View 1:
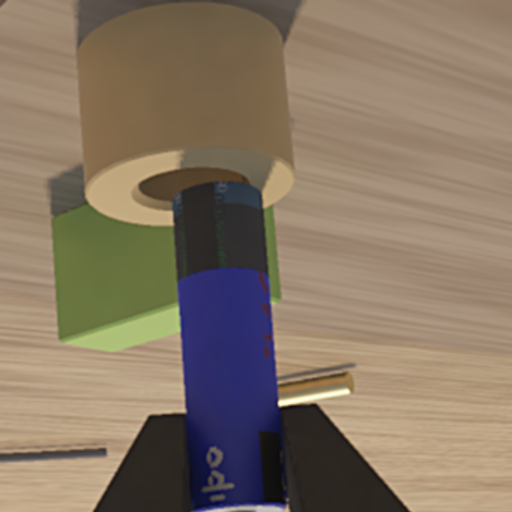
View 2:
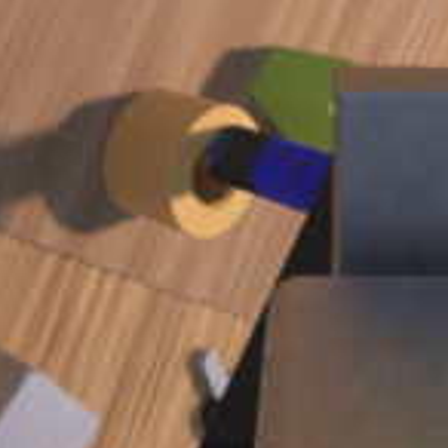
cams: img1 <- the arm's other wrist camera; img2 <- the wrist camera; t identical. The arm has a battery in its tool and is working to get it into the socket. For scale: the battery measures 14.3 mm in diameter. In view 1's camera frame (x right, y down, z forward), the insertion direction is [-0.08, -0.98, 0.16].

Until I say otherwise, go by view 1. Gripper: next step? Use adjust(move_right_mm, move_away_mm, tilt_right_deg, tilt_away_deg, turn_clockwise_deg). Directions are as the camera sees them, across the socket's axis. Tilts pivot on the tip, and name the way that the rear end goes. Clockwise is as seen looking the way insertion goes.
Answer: adjust(-4.0, -3.2, 1, 2, 0)
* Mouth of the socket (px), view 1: x=190, y=190
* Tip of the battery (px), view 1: x=217, y=197
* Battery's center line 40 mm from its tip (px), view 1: x=235, y=447
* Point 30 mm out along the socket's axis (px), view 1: x=205, y=379
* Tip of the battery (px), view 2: x=227, y=153
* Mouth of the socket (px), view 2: x=218, y=173
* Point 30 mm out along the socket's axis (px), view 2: x=321, y=206
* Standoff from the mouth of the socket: 0.3 mm
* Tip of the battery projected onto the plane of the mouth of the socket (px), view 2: x=226, y=152
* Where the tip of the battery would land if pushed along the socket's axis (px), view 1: x=216, y=195

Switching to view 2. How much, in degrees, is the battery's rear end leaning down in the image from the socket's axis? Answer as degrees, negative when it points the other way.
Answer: 1

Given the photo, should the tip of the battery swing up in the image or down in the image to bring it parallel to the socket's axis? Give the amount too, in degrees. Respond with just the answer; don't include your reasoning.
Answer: Down, 1°
